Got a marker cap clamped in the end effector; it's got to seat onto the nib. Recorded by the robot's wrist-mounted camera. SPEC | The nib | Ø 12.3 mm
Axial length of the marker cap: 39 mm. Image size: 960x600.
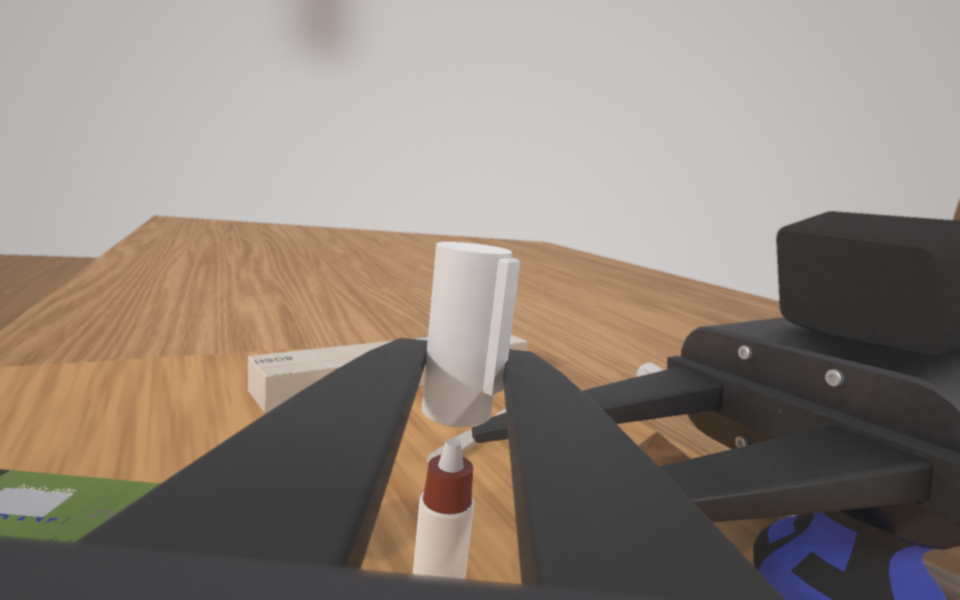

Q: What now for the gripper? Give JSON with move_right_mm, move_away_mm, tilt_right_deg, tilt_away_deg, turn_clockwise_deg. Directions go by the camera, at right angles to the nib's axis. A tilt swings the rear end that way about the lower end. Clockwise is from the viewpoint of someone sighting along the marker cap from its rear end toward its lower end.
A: {"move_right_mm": 0.0, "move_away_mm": 0.0, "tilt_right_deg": 0, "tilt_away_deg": 0, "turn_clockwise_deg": 0}
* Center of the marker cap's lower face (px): (456,411)
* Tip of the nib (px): (453,442)
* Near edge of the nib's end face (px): (453,446)
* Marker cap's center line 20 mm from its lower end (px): (465,331)
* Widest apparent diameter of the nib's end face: 15 px
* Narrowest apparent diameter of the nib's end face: 7 px
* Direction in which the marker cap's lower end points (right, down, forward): [-0.11, 0.97, 0.23]
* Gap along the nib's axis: 8.1 mm
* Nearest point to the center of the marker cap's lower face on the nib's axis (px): (456,411)
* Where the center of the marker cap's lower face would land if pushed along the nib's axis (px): (453,442)
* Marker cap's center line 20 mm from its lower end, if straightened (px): (465,331)
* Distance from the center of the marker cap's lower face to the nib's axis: 0.0 mm
